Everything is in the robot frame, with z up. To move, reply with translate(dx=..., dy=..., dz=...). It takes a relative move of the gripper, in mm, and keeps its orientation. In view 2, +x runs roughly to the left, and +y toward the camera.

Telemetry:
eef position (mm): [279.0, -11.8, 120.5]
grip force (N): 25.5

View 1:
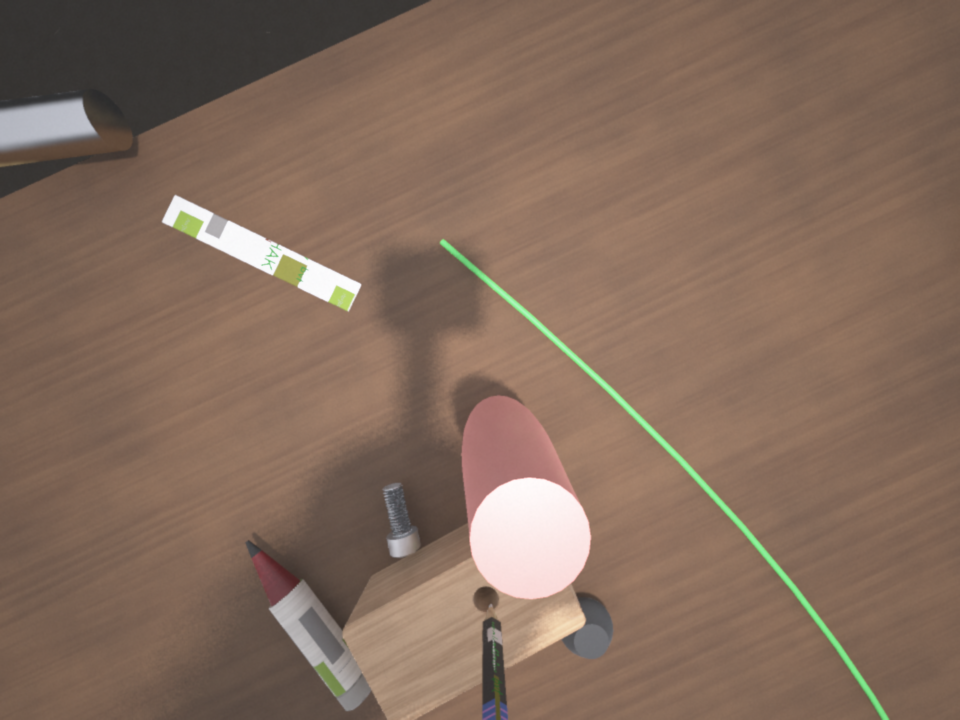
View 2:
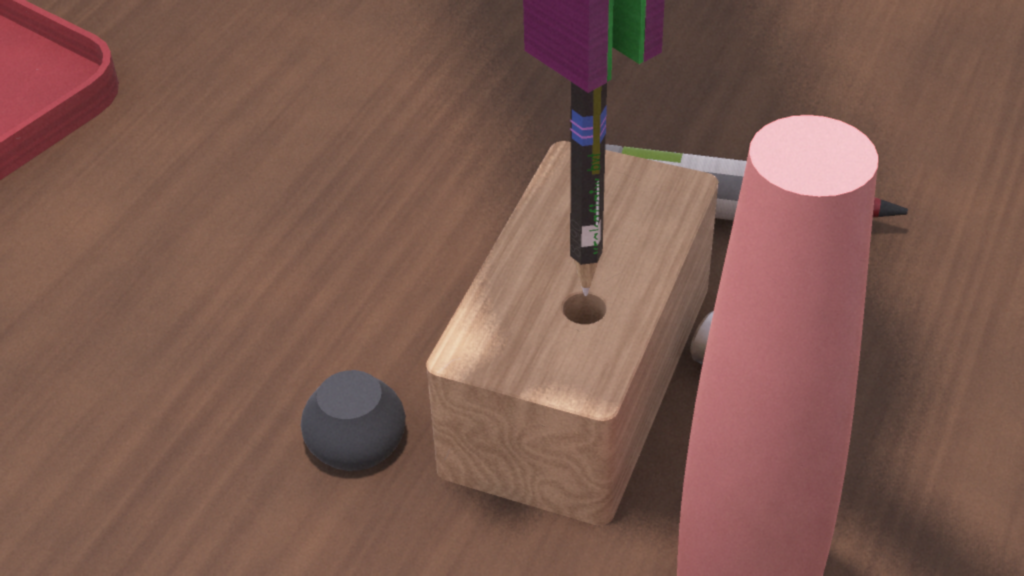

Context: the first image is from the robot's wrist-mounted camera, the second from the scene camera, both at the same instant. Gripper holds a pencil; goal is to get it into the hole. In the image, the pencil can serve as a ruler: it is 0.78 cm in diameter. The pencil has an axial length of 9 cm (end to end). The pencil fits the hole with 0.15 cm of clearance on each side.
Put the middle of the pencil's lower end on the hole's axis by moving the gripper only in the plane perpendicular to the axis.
translate(dx=0.1, dy=-3.0, dz=0.0)
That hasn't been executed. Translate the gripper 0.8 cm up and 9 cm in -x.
translate(dx=-90.0, dy=0.0, dz=8.0)
